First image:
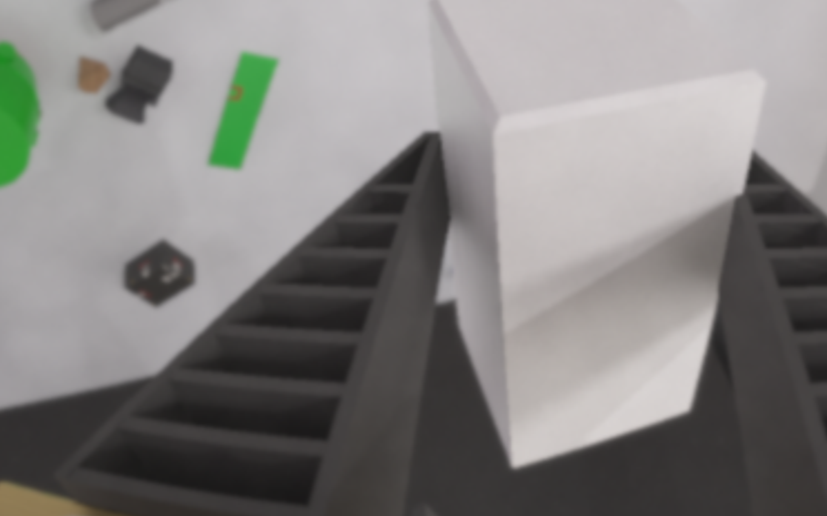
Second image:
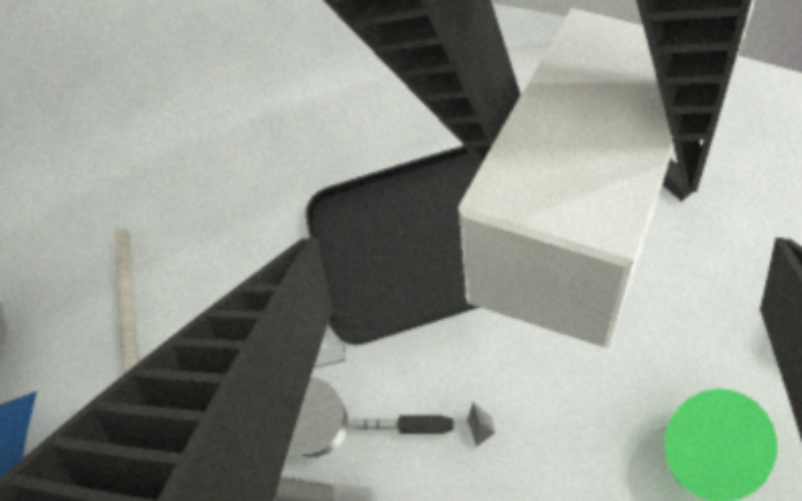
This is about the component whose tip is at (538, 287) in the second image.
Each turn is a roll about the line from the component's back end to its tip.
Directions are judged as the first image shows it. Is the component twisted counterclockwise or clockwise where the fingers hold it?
Counterclockwise
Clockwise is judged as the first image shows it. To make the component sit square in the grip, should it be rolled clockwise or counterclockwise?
Clockwise
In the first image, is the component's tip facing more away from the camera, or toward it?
Away
